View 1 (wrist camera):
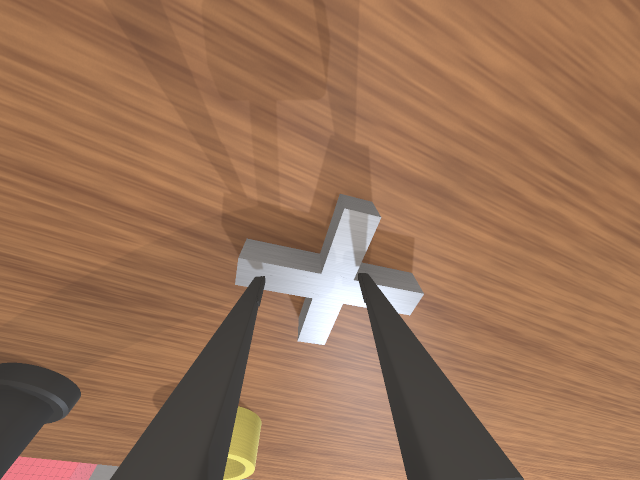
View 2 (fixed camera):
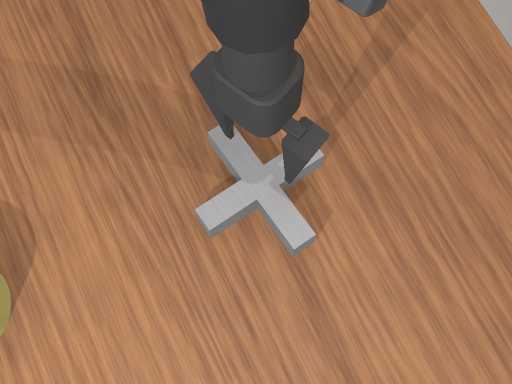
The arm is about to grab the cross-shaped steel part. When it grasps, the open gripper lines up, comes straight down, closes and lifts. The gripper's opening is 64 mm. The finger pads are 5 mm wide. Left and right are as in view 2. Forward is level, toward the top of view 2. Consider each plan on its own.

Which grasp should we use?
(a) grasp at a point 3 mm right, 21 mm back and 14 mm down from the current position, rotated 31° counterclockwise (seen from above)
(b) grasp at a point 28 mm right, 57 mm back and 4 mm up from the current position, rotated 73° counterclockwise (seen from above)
(a)

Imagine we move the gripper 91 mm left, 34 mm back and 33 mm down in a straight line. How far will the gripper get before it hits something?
About 15 mm

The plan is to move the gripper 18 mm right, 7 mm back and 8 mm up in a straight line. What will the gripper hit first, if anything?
Nothing

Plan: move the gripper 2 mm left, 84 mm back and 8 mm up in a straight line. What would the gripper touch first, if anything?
Nothing
